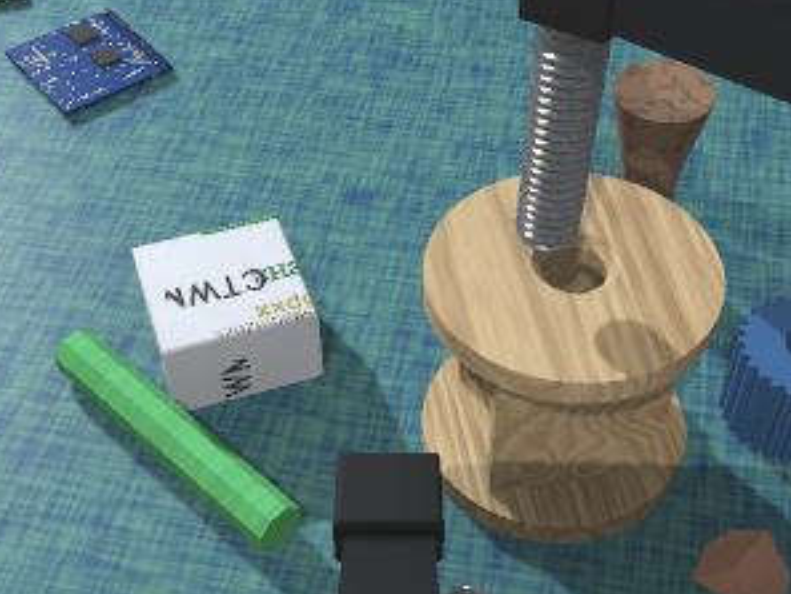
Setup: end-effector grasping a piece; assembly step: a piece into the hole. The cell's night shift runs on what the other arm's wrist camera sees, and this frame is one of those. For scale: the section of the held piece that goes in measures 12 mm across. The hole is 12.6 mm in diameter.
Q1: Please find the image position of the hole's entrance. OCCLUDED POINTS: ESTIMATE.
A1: (575, 262)

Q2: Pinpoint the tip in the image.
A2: (546, 230)

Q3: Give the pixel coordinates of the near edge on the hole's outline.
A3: (572, 286)

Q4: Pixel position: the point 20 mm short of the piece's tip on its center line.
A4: (558, 144)

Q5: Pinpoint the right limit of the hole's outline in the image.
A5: (608, 266)

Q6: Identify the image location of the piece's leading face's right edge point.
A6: (578, 234)

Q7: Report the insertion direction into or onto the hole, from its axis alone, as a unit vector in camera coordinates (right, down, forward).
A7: [0.02, 0.64, 0.77]

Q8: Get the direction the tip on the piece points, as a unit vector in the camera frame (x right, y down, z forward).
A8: [0.00, 0.62, 0.79]

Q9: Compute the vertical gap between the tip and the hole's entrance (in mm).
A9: 11

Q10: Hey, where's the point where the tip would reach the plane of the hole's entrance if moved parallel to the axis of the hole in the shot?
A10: (542, 271)

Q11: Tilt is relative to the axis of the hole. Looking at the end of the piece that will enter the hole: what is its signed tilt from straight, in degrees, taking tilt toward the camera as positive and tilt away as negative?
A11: -2°

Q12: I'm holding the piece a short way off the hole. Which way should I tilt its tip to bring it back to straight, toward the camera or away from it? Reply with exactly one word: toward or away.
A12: toward

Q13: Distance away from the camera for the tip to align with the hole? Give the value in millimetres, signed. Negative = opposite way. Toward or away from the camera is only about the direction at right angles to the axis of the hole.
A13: 3

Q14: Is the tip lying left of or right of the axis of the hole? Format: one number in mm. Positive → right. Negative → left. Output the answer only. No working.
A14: -6

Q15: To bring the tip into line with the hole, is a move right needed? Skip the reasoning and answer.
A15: yes

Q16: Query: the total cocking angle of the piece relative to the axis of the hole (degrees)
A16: 2
